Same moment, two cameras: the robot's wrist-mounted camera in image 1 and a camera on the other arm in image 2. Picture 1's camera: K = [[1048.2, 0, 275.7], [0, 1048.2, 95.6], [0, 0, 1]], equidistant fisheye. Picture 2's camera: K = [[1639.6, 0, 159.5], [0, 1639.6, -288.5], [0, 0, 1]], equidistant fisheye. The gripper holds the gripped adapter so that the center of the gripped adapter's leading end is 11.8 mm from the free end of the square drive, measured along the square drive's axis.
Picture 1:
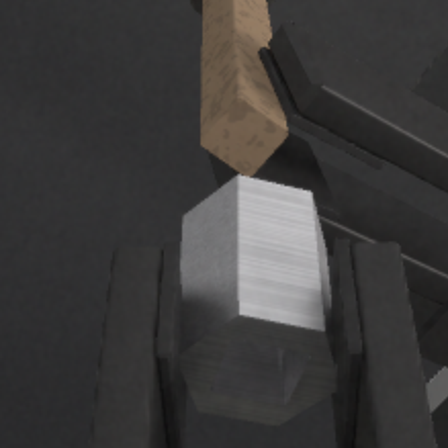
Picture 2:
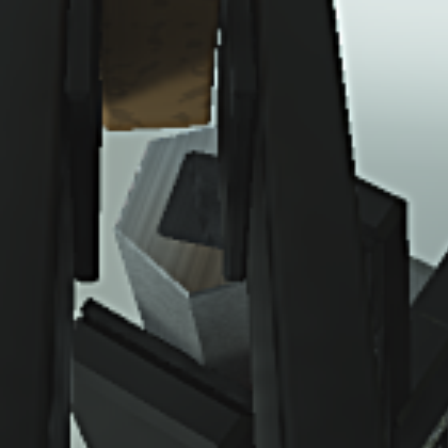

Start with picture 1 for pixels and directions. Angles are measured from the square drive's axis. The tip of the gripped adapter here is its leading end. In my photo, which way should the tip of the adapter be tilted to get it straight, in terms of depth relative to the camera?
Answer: Away from the camera
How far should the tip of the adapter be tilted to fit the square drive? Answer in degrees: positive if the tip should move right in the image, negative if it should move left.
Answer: -2°
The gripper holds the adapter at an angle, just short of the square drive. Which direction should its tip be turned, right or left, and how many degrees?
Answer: Left, 2 degrees
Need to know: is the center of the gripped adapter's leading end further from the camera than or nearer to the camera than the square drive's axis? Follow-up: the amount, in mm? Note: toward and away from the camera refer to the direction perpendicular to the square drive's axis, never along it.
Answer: further, 8.7 mm
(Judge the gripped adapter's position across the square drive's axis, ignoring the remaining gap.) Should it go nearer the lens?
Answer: Yes
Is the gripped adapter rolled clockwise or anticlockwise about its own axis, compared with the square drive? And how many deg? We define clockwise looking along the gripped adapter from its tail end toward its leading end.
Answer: anticlockwise, 22°
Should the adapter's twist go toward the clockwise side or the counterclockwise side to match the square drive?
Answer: clockwise
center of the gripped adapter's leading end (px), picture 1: (255, 231)
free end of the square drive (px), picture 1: (244, 138)
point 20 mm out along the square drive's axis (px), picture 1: (249, 205)
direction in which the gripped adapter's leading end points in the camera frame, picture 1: [-0.03, -0.54, 0.84]
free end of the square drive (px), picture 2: (153, 83)
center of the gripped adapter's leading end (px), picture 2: (221, 201)
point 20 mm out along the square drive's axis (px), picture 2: (150, 187)
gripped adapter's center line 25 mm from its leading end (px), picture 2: (245, 322)
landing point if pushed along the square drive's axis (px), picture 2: (227, 140)
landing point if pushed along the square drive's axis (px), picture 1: (252, 190)
